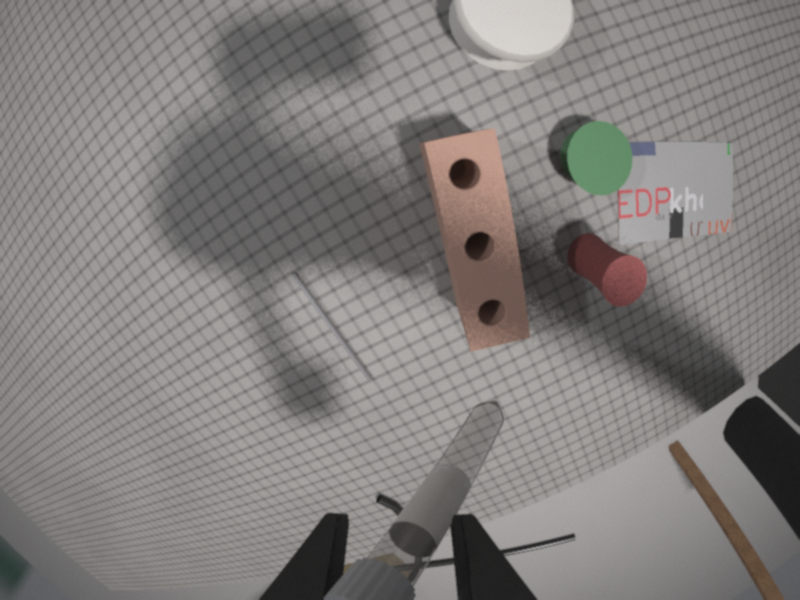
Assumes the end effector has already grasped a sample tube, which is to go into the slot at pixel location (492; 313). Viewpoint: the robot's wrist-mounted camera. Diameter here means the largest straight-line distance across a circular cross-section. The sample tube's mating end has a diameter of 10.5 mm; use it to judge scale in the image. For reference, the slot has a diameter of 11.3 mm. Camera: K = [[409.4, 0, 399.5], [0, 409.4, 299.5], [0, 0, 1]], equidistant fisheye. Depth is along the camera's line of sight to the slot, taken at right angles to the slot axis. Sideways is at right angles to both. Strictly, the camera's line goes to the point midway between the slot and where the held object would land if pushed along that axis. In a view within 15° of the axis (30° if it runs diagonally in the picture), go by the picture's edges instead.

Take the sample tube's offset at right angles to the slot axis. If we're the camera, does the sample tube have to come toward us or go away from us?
toward us
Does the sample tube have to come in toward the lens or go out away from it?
in
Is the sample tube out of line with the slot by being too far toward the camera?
No
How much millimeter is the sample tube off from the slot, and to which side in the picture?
11.0 mm to the left
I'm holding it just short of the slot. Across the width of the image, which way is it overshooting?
To the left.
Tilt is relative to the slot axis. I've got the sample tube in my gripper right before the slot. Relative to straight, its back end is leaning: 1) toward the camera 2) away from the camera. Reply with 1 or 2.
1
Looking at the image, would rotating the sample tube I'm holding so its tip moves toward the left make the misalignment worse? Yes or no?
No
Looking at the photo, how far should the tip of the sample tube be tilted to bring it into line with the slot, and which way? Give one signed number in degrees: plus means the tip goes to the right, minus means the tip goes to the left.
-21°
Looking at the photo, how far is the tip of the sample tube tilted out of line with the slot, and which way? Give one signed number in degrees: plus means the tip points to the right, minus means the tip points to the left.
21°
